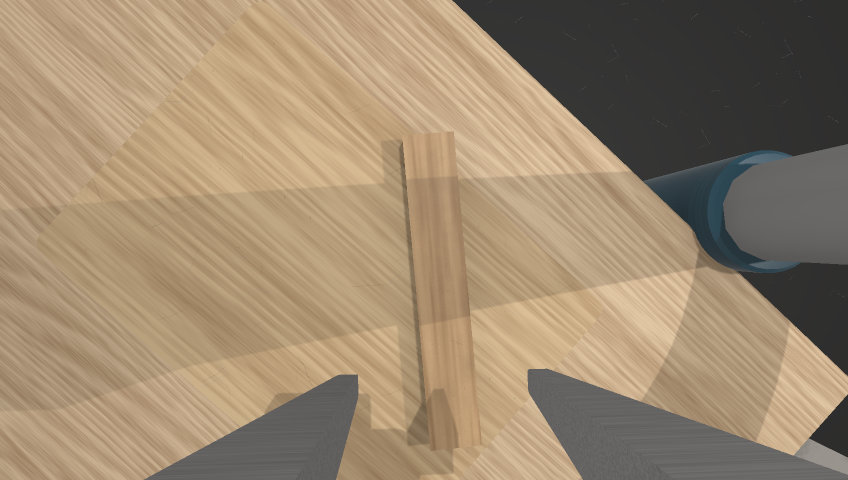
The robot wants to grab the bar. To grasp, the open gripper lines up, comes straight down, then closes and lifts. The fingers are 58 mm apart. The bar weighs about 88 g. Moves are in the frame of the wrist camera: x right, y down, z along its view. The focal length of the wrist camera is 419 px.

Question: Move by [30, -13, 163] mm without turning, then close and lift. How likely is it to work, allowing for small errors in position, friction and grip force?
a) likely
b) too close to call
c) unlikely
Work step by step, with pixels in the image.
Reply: Open fingertips: [434, 290] and [513, 288]
Their height above the table: 11 mm
Way in: a finger hits the bar at [434, 295].
Answer: c

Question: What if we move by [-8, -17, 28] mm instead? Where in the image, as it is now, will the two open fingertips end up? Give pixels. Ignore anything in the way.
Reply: [348, 318] and [490, 314]

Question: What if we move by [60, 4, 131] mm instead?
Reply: [482, 321] and [570, 319]

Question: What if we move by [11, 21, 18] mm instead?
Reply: [395, 423] and [545, 418]
